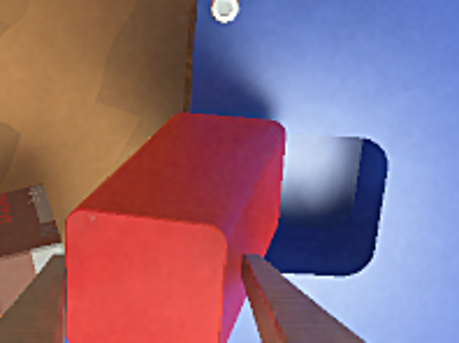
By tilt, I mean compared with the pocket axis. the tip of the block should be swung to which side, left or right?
left
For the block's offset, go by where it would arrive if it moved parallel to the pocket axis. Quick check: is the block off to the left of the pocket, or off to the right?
It's off to the left.
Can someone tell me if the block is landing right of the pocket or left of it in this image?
It's landing left of it.
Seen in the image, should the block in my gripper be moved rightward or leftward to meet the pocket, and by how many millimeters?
Rightward, 15 mm
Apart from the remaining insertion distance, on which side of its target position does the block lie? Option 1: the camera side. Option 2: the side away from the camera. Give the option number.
1
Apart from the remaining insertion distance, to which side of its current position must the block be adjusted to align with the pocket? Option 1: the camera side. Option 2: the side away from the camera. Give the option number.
2
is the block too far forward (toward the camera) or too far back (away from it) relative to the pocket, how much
too far forward, 13 mm
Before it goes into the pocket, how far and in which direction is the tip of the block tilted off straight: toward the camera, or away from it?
4° away from the camera
